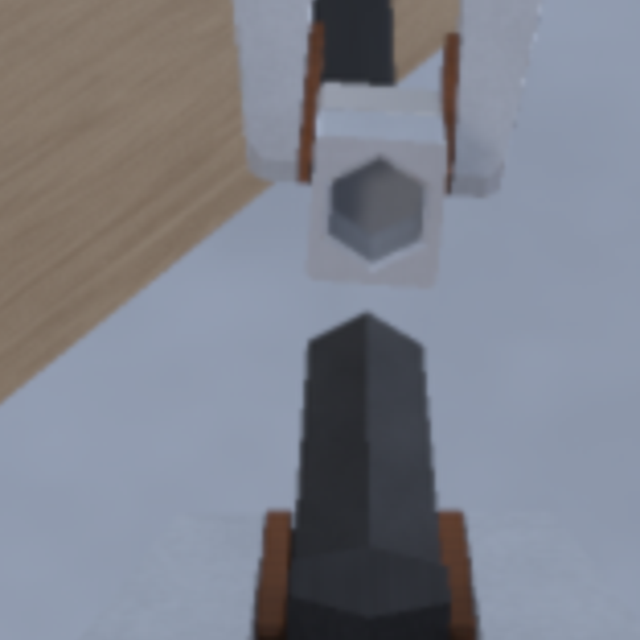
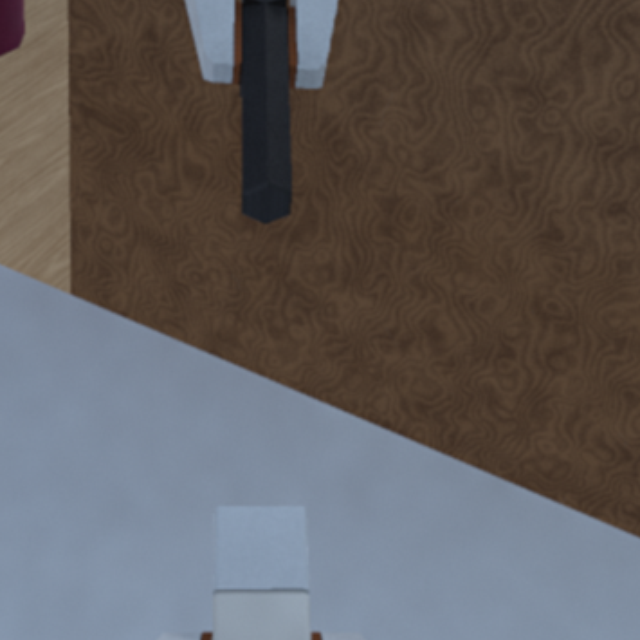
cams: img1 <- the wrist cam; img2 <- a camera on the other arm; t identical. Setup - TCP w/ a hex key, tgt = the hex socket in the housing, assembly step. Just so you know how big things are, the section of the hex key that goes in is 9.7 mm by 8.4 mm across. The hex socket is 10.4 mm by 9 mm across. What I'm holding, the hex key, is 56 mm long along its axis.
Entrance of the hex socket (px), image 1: (376, 212)
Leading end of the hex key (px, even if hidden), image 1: (363, 372)
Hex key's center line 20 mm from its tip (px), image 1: (364, 466)
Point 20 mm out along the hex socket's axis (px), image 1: (378, 267)
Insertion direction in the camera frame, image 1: [0.03, -0.29, 0.96]
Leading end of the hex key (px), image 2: (266, 205)
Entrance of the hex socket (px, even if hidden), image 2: (260, 531)
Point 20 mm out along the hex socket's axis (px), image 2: (259, 416)
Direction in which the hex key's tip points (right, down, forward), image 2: [0.01, 0.88, -0.48]
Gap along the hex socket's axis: 60.5 mm
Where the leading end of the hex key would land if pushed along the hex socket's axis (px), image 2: (271, 521)
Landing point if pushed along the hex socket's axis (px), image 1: (362, 180)
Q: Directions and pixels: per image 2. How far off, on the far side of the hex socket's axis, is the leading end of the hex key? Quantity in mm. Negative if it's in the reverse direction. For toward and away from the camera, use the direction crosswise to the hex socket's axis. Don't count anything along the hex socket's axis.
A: -3.0
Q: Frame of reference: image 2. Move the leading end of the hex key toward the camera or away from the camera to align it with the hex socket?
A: Away
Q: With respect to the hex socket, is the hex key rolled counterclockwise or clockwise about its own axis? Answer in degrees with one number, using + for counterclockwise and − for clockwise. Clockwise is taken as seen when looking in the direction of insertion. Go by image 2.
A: 2
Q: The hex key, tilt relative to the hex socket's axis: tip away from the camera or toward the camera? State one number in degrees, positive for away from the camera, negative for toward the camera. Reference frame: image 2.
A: 0
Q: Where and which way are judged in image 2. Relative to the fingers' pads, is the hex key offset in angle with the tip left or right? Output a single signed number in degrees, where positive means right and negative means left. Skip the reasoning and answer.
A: 0
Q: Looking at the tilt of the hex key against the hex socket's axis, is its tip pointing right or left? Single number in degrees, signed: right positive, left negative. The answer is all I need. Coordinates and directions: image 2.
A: 0
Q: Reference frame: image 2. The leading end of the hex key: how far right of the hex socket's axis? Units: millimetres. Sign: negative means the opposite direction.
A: 1.6
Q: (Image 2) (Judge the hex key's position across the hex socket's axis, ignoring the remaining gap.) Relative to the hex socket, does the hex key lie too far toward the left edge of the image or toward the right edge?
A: It lies too far toward the right edge.
